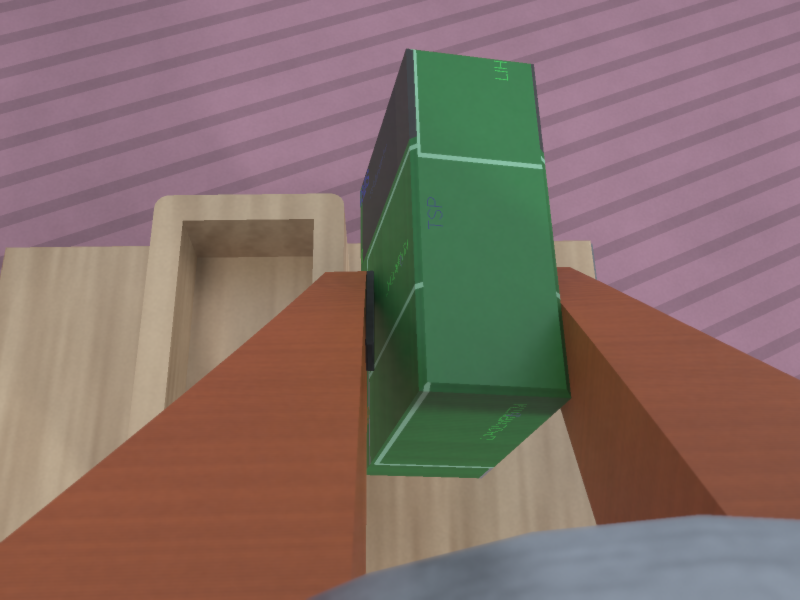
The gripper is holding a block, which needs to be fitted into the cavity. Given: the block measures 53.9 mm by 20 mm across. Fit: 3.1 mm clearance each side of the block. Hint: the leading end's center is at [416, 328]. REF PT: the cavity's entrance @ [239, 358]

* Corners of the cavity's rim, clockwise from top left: [182, 220], [314, 218], [306, 518], [153, 520]
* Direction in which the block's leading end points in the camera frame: [-0.21, 0.43, 0.88]
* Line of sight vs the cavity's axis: 24°
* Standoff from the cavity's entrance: 10.4 mm
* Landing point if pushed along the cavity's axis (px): [414, 351]
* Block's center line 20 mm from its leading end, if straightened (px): [419, 275]
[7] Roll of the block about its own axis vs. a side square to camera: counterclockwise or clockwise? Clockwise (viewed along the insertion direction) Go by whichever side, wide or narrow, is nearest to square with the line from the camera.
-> Counterclockwise
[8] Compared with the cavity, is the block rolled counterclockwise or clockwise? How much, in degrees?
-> 1° counterclockwise
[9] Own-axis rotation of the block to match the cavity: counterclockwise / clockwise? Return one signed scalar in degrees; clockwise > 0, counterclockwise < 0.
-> 1
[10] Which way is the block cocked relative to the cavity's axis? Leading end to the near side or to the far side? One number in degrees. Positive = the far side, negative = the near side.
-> 3
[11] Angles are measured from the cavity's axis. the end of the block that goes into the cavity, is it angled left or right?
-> left
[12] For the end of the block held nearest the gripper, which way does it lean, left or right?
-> right
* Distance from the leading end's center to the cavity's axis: 32.7 mm
